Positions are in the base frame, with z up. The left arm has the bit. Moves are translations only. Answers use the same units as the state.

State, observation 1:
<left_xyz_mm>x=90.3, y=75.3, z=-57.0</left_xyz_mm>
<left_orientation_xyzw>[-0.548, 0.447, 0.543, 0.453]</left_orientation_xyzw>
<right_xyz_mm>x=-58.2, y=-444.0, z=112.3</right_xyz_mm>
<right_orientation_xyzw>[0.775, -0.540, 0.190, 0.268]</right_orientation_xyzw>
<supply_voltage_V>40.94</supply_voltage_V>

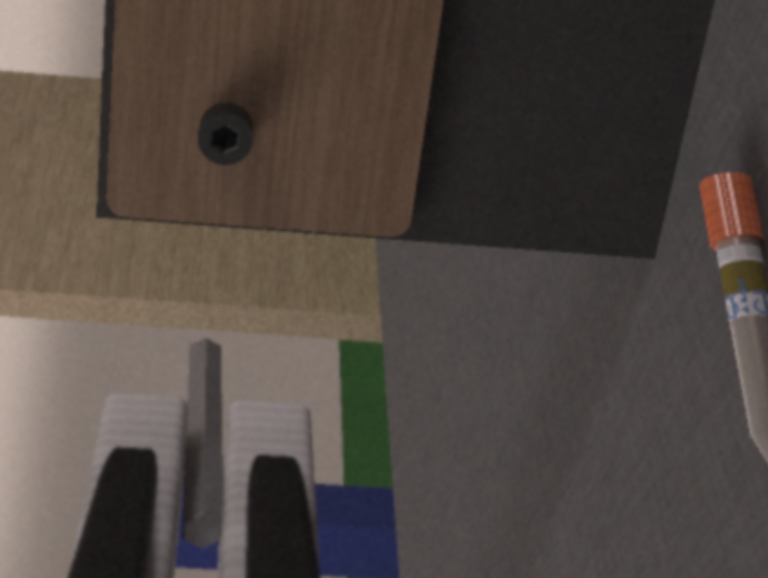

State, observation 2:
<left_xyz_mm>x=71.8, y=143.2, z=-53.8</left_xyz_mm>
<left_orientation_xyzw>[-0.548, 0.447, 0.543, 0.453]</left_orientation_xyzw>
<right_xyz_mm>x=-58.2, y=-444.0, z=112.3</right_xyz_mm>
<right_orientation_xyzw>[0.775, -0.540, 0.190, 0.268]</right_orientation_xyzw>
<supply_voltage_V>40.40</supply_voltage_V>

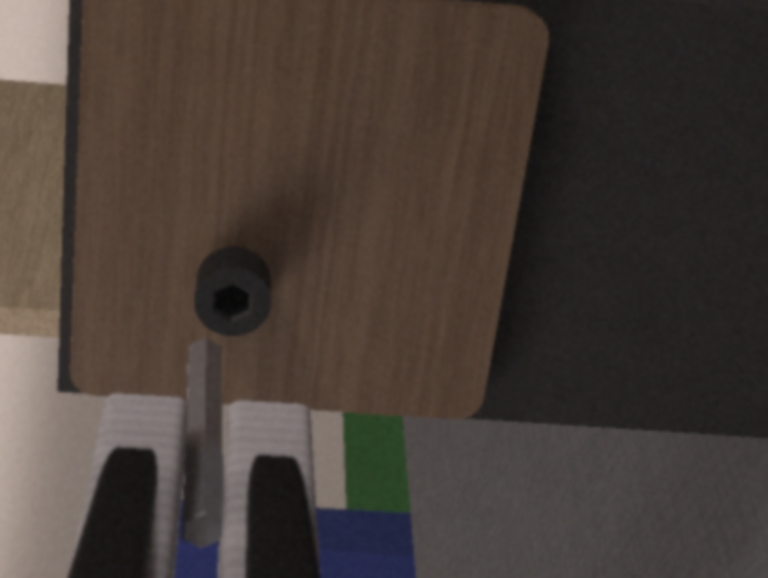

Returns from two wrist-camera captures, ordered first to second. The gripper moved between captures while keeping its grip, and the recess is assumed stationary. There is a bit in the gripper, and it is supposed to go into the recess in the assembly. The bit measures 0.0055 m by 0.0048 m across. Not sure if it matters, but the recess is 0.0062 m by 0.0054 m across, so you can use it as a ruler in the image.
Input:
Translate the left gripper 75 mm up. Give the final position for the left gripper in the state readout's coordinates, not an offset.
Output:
x=71.8, y=143.2, z=21.2
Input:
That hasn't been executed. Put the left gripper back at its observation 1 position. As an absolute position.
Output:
x=90.3, y=75.3, z=-57.0
